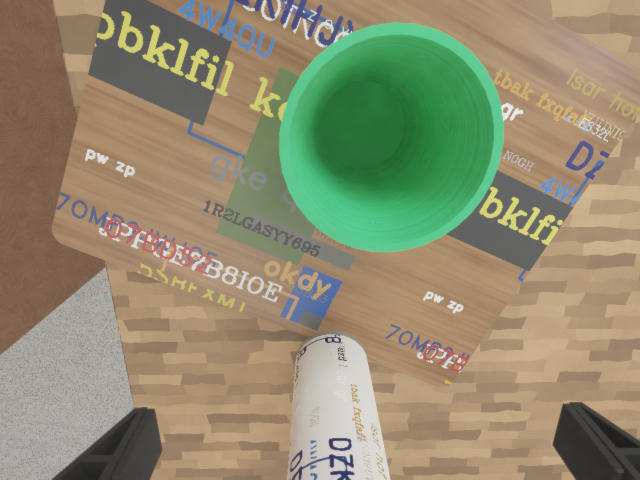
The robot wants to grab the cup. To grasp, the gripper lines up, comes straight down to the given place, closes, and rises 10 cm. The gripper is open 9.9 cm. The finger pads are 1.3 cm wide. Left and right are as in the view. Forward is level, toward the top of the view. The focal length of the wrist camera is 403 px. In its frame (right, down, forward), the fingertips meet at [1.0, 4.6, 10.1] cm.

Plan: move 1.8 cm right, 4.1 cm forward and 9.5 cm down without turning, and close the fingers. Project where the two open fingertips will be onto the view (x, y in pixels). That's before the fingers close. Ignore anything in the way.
[268, 183] and [495, 181]

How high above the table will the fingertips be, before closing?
7.8 cm

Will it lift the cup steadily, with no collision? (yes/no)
yes

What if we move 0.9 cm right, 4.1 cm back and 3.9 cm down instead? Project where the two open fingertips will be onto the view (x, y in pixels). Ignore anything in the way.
[235, 432] and [498, 428]

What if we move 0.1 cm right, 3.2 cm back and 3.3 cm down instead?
[209, 426] and [488, 422]

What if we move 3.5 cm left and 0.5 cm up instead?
[2, 448] and [422, 442]

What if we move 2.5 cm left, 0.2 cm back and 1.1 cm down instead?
[85, 403] and [442, 399]
